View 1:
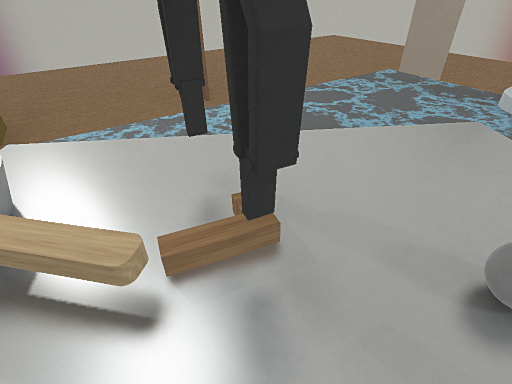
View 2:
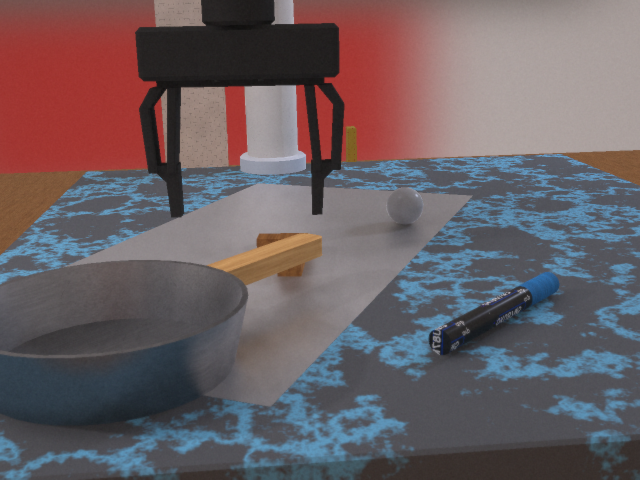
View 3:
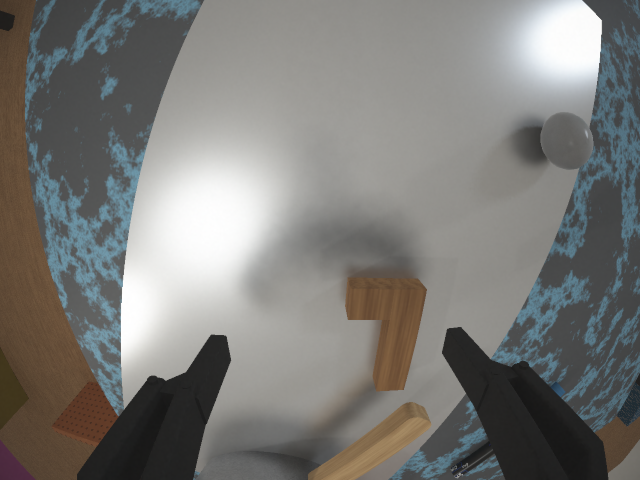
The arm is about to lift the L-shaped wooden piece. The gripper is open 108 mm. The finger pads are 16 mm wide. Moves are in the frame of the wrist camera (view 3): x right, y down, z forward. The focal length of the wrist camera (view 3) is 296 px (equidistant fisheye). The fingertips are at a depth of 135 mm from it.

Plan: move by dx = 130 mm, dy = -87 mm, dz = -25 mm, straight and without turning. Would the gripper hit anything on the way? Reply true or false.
false

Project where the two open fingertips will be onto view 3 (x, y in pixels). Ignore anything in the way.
(511, 164) and (628, 183)

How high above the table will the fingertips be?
42 mm

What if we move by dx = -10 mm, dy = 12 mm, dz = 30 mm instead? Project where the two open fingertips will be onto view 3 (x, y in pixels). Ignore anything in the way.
(228, 348) and (408, 344)
